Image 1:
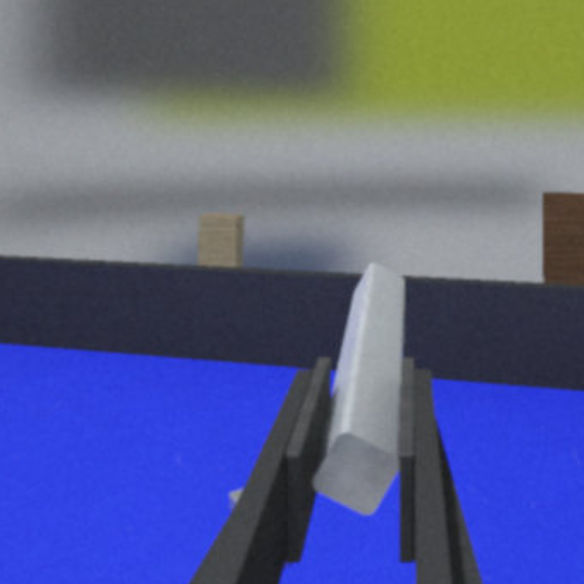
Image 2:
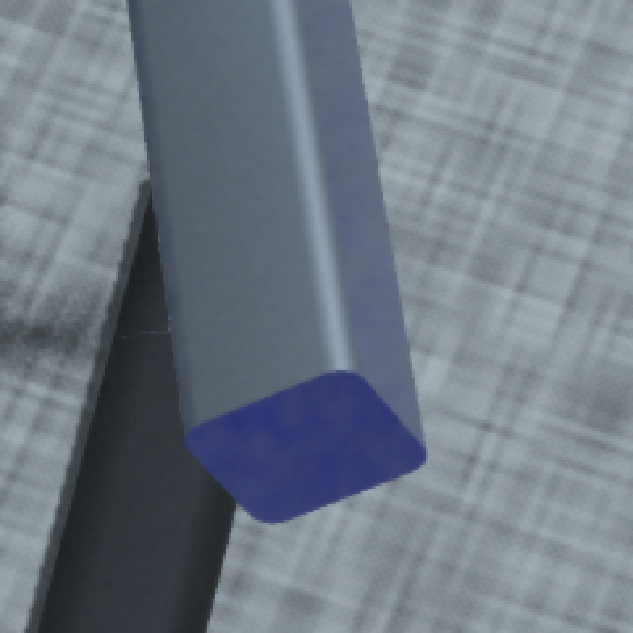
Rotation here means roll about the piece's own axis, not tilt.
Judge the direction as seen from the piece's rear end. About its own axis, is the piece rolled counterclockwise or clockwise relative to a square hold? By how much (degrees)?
29° clockwise

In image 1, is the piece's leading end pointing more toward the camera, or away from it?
away
